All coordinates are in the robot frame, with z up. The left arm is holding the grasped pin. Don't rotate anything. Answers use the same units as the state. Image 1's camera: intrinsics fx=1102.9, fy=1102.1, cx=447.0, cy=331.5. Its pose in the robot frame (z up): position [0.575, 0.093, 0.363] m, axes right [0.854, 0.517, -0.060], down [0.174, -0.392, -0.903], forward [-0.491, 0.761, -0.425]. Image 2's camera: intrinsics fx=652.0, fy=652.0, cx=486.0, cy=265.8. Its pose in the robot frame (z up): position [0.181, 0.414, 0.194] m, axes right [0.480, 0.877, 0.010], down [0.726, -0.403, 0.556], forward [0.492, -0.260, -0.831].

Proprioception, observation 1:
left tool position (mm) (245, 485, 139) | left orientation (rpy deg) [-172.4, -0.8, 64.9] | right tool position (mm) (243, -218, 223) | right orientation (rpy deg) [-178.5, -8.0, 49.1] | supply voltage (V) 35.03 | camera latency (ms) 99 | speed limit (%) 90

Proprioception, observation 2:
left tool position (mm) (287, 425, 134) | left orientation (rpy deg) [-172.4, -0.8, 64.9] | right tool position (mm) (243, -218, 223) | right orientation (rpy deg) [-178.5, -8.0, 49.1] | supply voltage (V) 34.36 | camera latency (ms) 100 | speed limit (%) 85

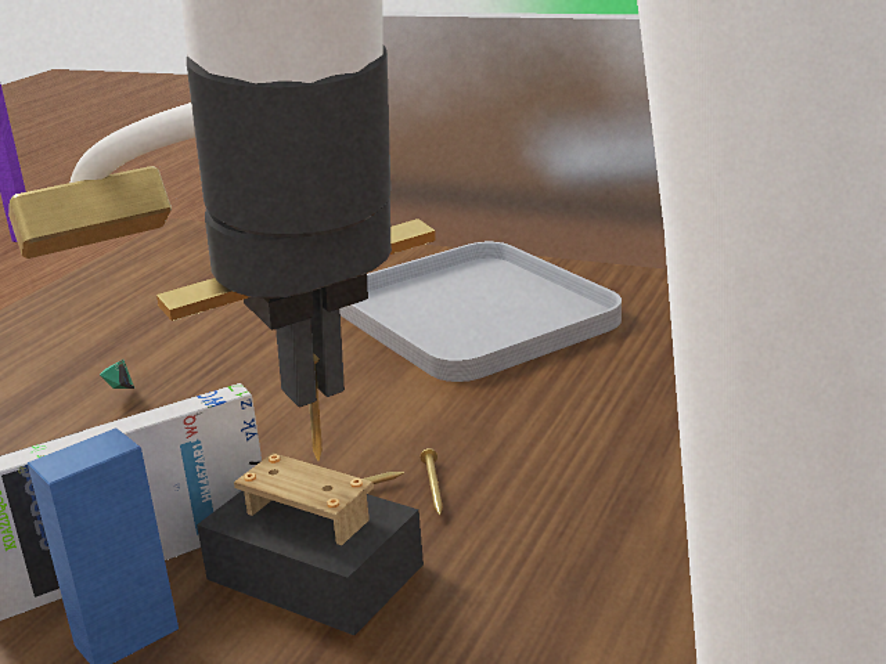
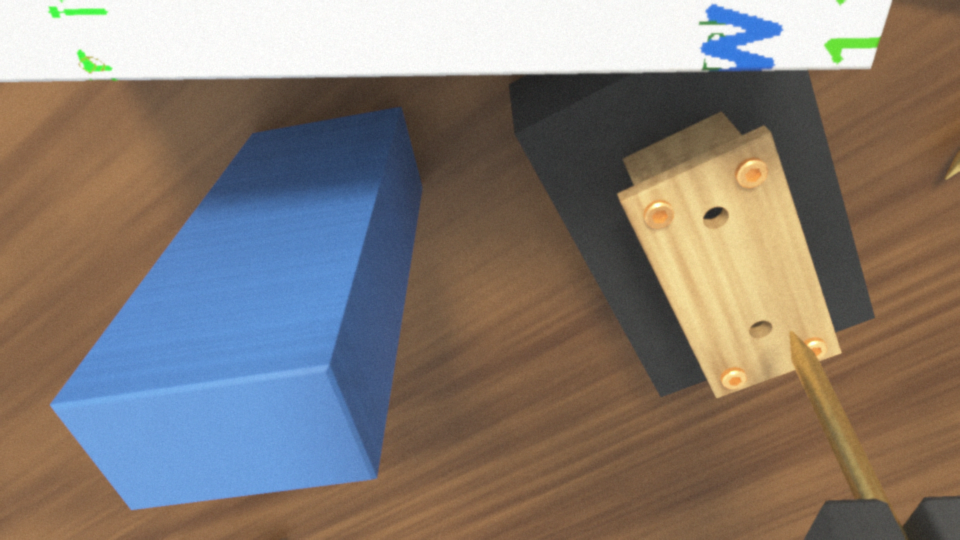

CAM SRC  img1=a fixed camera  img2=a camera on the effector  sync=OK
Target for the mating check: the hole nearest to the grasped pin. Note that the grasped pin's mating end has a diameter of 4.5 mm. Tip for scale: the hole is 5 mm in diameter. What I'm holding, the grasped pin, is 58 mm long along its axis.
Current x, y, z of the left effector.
(287, 425, 134)
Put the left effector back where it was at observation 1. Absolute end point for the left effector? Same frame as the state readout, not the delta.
(245, 485, 139)
